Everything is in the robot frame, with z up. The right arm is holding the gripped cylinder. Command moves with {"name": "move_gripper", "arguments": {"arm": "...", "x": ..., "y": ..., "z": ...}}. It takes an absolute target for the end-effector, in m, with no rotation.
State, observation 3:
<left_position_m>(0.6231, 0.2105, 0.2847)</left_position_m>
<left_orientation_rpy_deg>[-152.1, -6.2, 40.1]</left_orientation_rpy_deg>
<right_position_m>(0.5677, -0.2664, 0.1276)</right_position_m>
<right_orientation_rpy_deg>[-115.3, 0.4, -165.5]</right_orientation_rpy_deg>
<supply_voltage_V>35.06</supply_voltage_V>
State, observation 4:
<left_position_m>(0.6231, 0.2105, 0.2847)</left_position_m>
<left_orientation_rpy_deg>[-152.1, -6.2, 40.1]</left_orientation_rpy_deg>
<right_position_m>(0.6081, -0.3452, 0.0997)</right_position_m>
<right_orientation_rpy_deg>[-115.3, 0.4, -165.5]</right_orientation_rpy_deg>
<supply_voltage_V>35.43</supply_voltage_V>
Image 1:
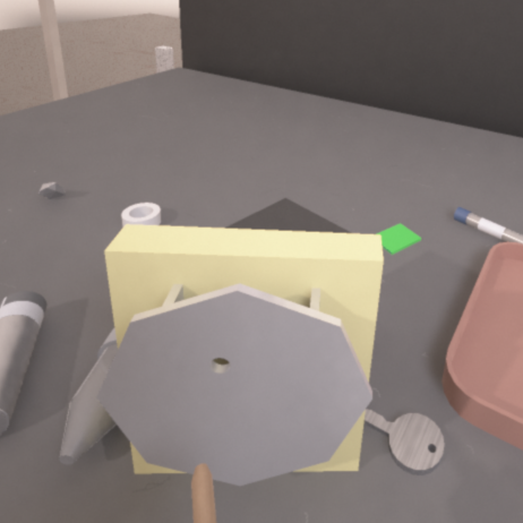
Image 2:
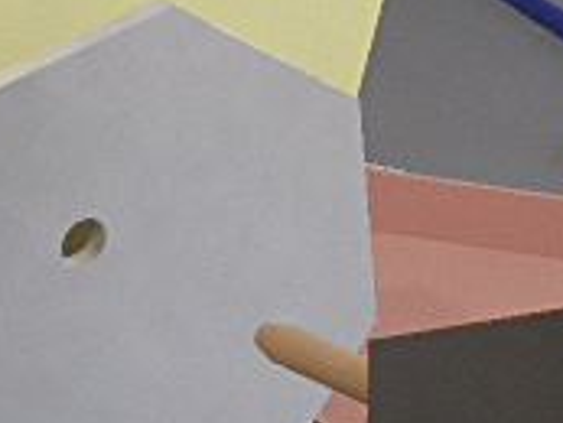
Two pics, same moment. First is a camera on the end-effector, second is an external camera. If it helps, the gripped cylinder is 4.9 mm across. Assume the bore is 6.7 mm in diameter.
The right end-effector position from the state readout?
(0.6081, -0.3452, 0.0997)
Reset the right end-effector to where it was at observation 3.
{"name": "move_gripper", "arguments": {"arm": "right", "x": 0.5677, "y": -0.2664, "z": 0.1276}}
